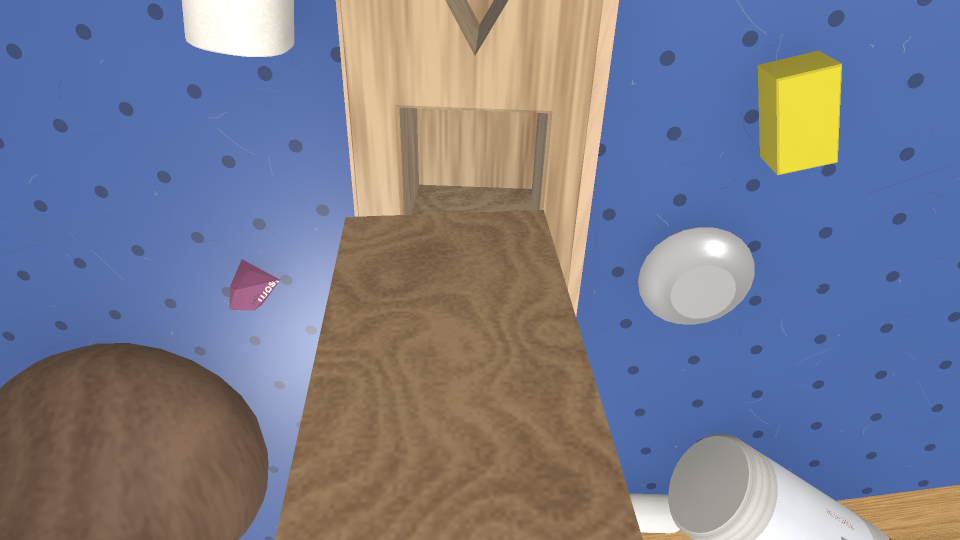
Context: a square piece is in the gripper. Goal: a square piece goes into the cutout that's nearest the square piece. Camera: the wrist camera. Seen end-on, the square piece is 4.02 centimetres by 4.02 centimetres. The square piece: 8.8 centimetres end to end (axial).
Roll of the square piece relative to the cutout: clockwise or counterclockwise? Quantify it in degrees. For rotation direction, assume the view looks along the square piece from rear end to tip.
Counterclockwise, 2°
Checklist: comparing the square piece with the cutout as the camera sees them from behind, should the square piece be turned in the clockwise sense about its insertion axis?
Yes
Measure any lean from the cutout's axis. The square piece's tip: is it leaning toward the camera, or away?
toward
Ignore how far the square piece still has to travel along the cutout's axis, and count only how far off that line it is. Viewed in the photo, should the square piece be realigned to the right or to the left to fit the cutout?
Right
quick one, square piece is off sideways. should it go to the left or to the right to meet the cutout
to the right
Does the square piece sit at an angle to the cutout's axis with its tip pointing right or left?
Left
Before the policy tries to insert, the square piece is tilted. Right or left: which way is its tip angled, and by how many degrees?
Left, 6 degrees
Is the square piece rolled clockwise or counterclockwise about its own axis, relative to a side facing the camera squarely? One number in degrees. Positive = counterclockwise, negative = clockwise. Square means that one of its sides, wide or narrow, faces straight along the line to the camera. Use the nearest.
0
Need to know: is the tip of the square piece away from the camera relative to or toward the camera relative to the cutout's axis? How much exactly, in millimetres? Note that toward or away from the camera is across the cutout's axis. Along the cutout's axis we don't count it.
Away, 4.1 mm
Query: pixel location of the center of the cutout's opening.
[472, 180]
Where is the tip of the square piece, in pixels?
[448, 289]
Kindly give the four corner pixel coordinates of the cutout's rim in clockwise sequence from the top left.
[398, 108], [548, 114], [537, 244], [404, 239]
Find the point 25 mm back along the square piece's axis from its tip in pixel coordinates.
[451, 367]
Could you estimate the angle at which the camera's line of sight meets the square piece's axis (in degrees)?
36°
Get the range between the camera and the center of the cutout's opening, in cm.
18.3 cm
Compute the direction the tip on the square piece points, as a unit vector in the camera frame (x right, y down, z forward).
[-0.07, -0.57, 0.82]
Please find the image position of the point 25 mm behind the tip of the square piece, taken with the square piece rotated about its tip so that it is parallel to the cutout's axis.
[439, 363]
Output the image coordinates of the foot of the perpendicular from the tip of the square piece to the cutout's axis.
[462, 275]
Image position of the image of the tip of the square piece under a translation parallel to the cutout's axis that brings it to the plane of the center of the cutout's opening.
[461, 192]
